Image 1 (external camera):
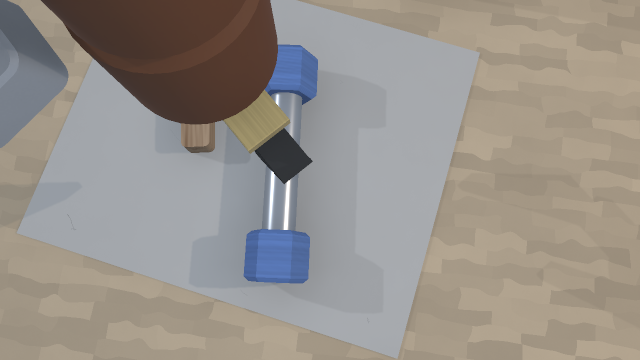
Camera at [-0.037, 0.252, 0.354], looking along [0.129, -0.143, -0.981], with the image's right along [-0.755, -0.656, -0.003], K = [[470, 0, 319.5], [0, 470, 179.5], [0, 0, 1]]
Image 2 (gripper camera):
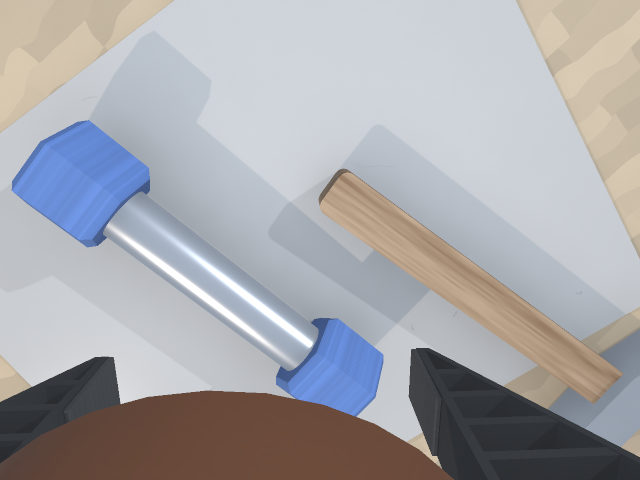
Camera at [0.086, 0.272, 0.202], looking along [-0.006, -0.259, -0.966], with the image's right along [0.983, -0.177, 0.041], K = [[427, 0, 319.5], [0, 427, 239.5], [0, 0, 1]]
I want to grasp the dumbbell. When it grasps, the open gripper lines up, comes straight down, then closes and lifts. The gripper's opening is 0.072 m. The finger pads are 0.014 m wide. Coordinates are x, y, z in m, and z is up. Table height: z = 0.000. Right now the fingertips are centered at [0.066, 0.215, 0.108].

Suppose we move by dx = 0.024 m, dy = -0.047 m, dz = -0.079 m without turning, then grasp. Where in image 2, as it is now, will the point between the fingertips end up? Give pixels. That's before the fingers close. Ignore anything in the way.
[353, 357]

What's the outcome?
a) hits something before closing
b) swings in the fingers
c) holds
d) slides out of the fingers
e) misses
a
